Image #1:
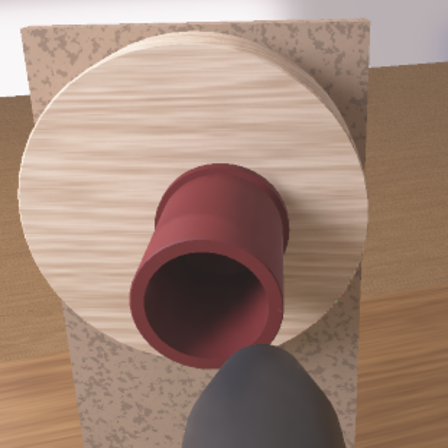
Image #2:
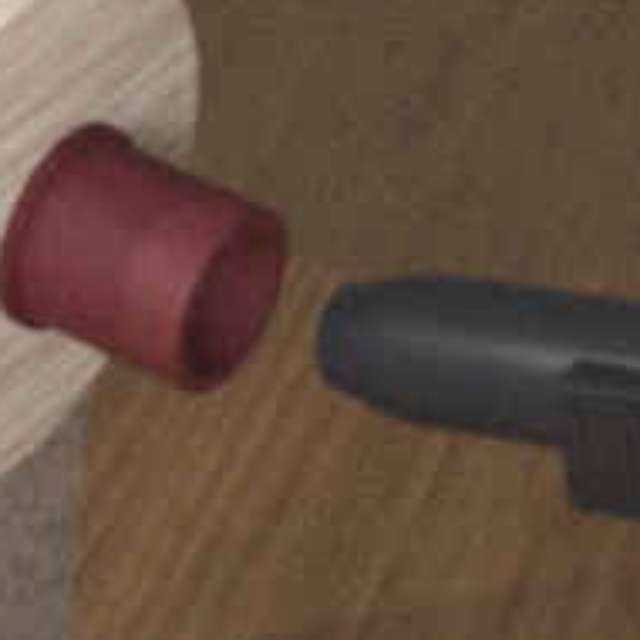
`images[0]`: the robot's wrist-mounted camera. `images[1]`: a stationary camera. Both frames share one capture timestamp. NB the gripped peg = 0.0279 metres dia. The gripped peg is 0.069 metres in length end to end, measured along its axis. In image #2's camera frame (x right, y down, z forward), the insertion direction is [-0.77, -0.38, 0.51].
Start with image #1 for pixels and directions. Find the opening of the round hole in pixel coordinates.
(205, 307)
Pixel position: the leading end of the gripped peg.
(262, 390)
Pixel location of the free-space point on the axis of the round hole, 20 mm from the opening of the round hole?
(192, 374)
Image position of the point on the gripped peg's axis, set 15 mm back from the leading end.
(263, 437)
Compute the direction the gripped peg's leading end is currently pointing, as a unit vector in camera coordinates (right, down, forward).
[0.01, 0.01, 1.00]
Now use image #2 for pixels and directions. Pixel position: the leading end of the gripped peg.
(343, 336)
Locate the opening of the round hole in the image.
(233, 303)
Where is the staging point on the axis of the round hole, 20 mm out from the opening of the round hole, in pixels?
(327, 347)
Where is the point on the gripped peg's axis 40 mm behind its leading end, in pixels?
(541, 366)
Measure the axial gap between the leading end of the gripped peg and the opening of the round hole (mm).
15.7 mm
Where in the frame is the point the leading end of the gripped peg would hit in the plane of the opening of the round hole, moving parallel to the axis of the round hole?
(270, 303)
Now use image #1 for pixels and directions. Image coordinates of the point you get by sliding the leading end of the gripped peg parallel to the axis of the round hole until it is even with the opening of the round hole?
(264, 336)
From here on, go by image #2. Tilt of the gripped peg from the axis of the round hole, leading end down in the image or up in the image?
Down
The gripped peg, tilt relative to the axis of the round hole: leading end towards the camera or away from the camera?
Away
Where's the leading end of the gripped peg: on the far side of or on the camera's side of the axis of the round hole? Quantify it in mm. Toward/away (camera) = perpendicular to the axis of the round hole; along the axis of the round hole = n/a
Far side, 15.4 mm
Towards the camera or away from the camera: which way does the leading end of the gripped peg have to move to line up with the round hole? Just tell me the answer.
Towards
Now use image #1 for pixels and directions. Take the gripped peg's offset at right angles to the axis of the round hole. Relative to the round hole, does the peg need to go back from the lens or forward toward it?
Forward toward the lens, 6.1 mm.
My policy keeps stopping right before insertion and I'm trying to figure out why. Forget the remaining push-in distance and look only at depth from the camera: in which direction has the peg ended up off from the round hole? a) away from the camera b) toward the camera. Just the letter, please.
a
